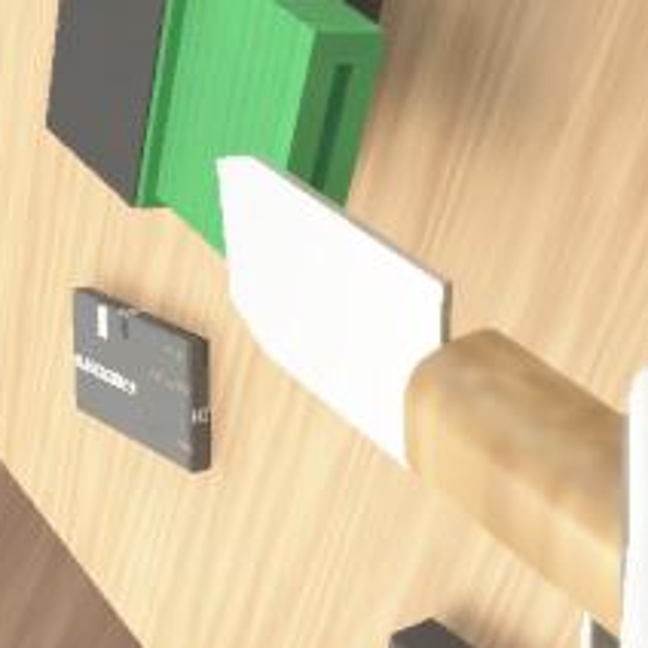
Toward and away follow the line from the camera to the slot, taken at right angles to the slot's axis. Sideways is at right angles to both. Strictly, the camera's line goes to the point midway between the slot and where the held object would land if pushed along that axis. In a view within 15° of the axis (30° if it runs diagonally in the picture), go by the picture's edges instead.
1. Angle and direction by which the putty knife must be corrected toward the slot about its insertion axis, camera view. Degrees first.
13° clockwise
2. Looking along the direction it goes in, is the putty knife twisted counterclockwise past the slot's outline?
Yes.
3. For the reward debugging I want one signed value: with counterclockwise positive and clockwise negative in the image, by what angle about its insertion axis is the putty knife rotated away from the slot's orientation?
13°
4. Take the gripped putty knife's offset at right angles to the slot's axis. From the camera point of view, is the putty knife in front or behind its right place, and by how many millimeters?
In front, 9.5 mm
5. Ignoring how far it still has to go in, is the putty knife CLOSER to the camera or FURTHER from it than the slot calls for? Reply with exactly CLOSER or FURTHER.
CLOSER
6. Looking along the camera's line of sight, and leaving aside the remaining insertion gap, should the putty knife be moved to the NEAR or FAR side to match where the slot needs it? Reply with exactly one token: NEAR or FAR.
FAR
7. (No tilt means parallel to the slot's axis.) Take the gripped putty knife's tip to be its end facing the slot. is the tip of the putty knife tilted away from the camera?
yes
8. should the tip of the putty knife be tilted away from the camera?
no
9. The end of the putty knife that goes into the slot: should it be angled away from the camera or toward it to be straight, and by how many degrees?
Toward the camera, 5°
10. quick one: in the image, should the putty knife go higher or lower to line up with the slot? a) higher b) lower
a
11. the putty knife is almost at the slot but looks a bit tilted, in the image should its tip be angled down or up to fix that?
its tip should be angled up.
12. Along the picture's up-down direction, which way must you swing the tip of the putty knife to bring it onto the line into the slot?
Upward
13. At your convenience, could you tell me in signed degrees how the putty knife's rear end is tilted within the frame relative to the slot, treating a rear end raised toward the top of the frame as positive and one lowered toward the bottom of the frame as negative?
+4°
